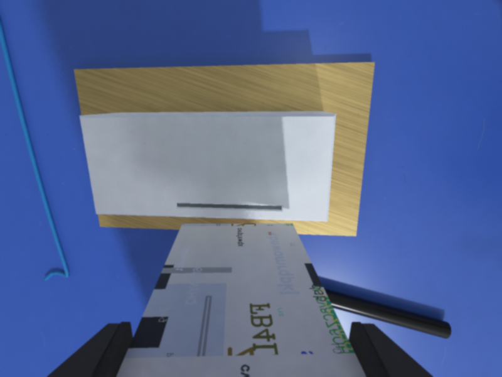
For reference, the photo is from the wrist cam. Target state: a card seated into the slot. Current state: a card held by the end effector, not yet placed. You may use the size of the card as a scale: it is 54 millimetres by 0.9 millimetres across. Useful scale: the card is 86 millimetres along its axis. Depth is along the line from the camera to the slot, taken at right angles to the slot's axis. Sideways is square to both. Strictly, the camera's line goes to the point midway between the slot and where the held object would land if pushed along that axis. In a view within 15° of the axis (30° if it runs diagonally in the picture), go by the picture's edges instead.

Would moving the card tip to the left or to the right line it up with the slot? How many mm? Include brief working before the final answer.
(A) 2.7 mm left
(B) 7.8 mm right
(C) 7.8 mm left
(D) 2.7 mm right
Tip at (237, 224), slot at (228, 206)
Gap along the axis ≈ 9.8 mm
Pushed straight in, it lands at (240, 216)
Its miss has a component of 15.0 px to the right
Scale that way ≈ 1.92 px/mm
Offset = 15.0 / 1.92 = 7.8 mm
So: C
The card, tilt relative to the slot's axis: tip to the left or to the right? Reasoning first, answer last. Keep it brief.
Tip at (237, 224)
50 mm back along its center line: (239, 285)
If it were straight, that would be at (217, 285)
The difference has a component of 20.3 px to the right
At about 3.06 px/mm, that's 20.3 / 3.06 = 6.6 mm
Its tail end leans asin(6.6 / 50) = 8° that way, so its tip points to the left
So: Left
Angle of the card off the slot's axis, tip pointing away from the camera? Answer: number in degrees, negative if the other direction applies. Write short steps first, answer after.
If it were straight, the card would be seen about 25° from end-on
It's seen about 23° from end-on
Its tail end leans 25 - 23 = 2° nearer to the camera, so its tip points further from the camera
So: 2
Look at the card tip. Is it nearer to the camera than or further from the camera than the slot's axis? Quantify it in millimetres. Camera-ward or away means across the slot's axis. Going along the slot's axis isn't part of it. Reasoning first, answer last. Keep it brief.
Tip at (237, 224), slot at (228, 206)
Gap along the axis ≈ 9.8 mm
Pushed straight in, it lands at (240, 216)
Its miss has a component of 4.6 px further from the camera
Scale that way ≈ 1.78 px/mm
Offset = 4.6 / 1.78 = 2.6 mm
So: Further, 2.6 mm
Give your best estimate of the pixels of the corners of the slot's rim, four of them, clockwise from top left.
(176, 203), (281, 206), (281, 210), (177, 207)
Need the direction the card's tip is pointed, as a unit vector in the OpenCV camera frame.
[-0.04, -0.29, 0.96]
